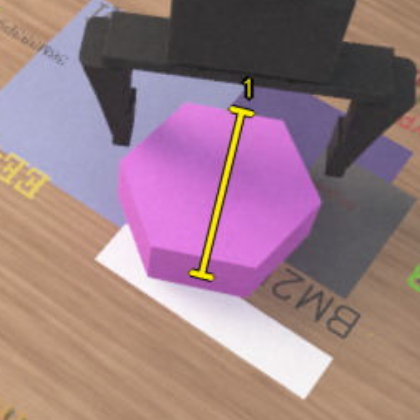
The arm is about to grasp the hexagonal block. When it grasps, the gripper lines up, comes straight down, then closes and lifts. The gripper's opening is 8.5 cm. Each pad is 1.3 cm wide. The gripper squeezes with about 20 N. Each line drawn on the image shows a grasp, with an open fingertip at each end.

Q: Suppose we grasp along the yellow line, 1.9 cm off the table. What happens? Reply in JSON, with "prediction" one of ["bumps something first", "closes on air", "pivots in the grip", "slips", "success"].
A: {"prediction": "success"}
